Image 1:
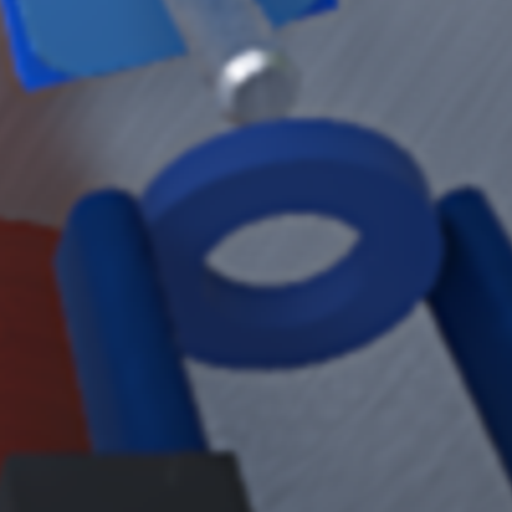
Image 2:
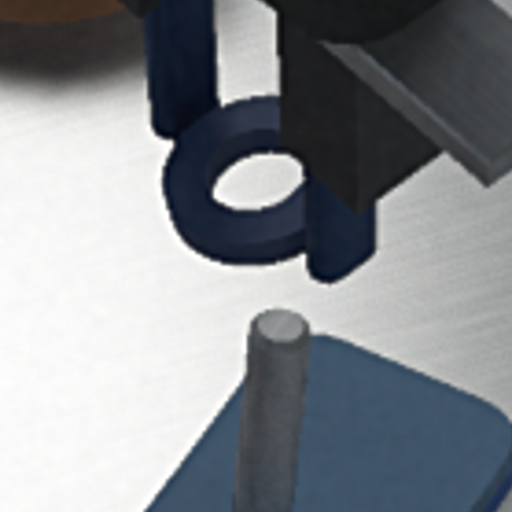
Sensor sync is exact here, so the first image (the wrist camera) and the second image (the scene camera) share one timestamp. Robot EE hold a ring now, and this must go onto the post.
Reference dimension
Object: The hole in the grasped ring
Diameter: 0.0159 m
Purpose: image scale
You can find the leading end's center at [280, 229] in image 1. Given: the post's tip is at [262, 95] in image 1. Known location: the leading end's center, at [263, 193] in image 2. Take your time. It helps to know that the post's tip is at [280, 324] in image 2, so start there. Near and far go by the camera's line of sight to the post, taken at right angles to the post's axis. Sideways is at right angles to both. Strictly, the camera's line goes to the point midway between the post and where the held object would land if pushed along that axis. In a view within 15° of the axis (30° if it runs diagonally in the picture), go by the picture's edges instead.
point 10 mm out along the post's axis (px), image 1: [286, 137]
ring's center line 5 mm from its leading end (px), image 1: [284, 267]
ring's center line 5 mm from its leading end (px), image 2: [257, 172]
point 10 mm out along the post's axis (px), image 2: [285, 280]
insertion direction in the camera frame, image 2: [-0.06, 0.67, 0.74]
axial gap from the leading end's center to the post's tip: 26 mm
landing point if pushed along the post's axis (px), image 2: [252, 312]
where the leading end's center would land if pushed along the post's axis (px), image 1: [219, 107]
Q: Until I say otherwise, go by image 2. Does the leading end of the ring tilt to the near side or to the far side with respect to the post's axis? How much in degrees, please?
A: far side, 6°
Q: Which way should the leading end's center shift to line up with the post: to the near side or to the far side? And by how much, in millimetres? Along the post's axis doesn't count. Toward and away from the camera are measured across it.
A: near side, 2 mm
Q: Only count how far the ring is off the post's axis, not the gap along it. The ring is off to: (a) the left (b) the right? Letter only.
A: a
